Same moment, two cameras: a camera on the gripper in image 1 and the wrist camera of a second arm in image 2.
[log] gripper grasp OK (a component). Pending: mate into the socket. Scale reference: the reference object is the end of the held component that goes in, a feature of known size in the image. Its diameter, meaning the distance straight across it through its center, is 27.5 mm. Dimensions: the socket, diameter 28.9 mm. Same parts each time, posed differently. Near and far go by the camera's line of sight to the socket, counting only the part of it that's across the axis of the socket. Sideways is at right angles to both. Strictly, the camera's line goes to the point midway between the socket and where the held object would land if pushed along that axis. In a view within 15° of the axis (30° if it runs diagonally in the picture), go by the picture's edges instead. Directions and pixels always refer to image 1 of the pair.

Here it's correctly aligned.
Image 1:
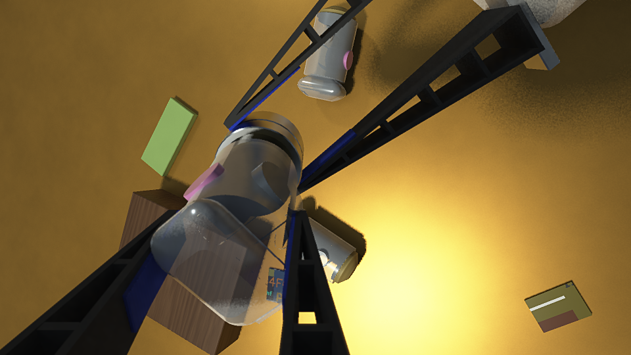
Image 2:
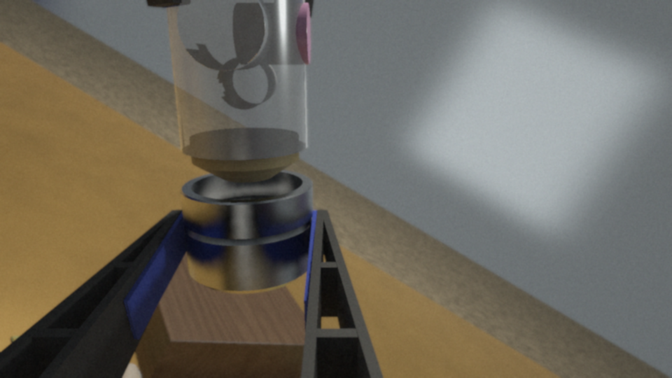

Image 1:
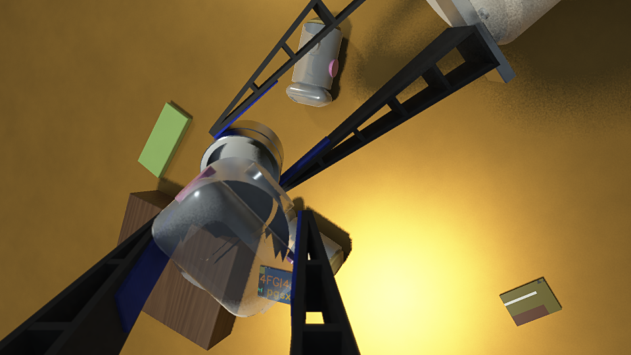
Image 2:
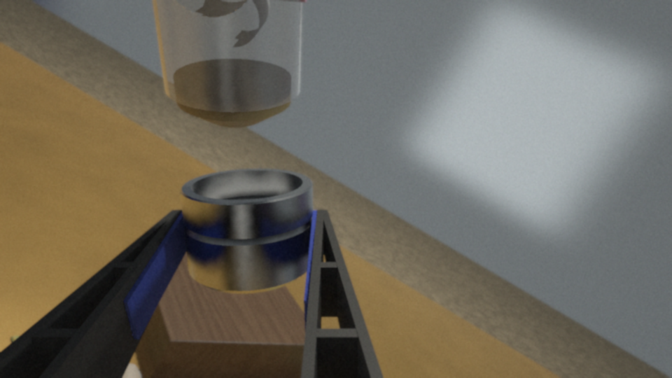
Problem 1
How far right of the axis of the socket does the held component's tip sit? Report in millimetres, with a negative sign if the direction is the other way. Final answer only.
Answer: 2.0

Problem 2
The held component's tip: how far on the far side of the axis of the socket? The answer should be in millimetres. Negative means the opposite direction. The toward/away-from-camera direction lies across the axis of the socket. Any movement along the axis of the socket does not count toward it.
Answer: 0.4

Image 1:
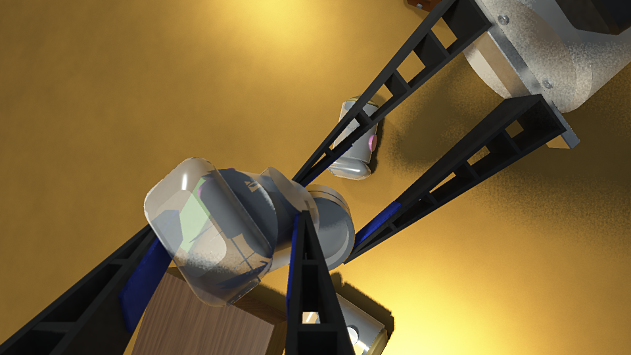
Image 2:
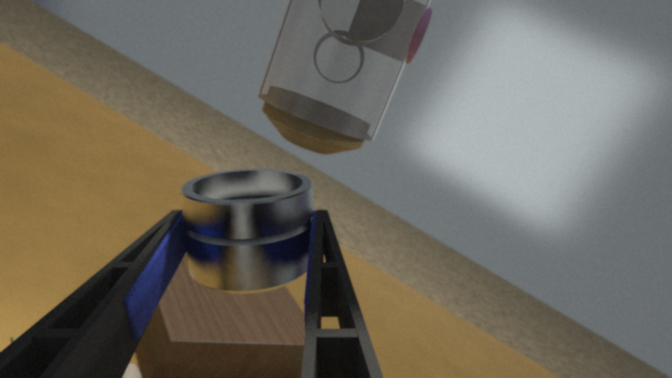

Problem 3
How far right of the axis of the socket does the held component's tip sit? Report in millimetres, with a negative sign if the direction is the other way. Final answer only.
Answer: -12.8

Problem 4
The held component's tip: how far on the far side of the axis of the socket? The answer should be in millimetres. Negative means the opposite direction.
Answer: -9.1
